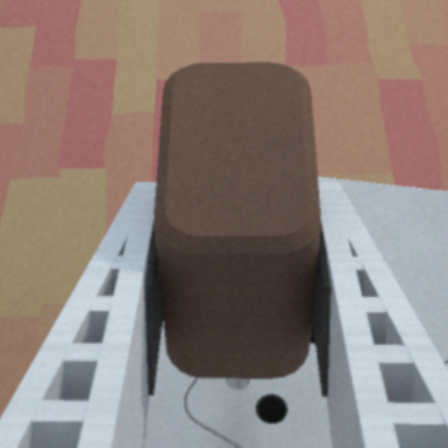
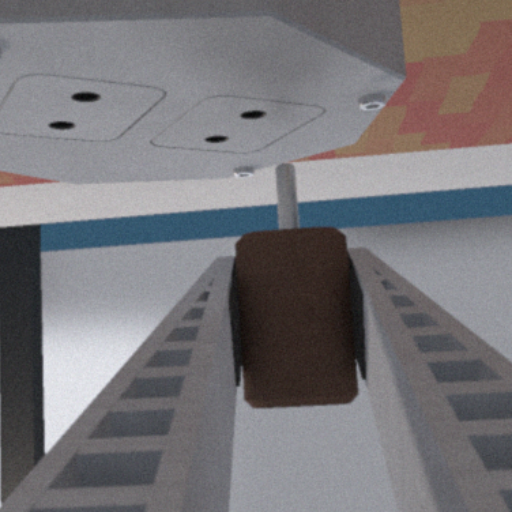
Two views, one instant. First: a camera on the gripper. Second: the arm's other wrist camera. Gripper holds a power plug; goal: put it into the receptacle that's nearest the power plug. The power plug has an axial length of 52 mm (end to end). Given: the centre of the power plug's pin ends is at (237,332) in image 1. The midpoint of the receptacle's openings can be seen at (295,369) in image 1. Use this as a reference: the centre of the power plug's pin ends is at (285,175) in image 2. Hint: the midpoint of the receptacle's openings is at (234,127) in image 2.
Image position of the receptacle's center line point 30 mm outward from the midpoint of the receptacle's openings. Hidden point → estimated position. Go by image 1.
(302,277)
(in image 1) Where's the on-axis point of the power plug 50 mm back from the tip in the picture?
(237,150)
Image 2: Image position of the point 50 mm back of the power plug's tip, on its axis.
(300,394)
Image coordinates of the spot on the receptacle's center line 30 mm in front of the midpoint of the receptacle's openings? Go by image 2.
(241,253)
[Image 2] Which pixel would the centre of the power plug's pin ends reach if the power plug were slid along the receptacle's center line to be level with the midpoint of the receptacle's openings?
(281,123)
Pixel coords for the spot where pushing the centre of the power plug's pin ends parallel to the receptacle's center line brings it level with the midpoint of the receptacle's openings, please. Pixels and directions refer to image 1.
(237,368)
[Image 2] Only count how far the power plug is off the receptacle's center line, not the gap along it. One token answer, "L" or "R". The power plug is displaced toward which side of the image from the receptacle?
R
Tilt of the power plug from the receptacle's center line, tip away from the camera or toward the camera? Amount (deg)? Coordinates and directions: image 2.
0 deg
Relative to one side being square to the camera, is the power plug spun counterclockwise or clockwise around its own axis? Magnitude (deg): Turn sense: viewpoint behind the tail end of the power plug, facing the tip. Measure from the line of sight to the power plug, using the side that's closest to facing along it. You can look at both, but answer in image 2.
clockwise, 1 deg
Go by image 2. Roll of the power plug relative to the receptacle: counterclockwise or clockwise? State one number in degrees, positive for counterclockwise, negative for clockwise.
31
